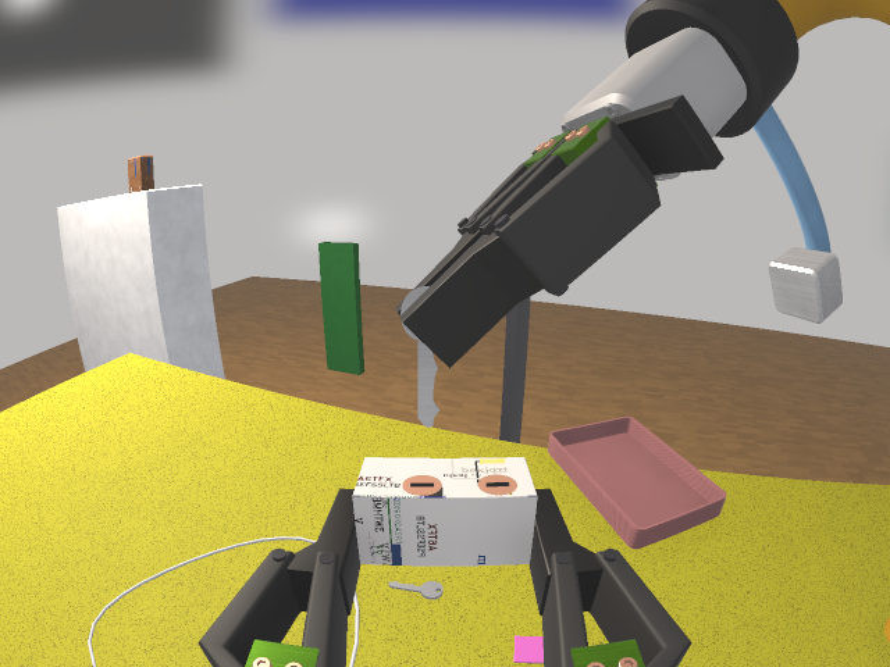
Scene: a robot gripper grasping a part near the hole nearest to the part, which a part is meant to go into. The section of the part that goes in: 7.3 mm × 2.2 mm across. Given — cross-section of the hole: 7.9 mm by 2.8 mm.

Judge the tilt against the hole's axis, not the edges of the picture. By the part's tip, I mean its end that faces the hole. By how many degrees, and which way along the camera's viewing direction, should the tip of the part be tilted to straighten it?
16° away from the camera
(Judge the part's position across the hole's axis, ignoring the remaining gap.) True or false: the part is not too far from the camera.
False
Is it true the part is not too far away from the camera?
No
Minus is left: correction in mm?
-2.7 mm
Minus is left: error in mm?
2.7 mm
